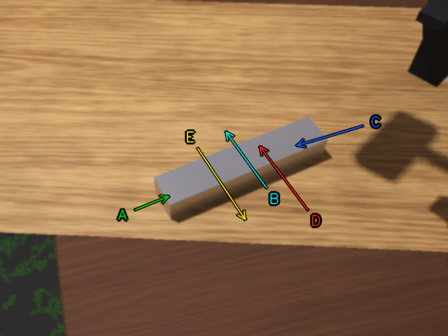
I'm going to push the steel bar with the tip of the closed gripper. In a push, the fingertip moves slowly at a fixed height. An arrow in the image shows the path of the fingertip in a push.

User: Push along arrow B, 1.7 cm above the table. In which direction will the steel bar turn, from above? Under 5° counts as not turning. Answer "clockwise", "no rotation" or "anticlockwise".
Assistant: anticlockwise
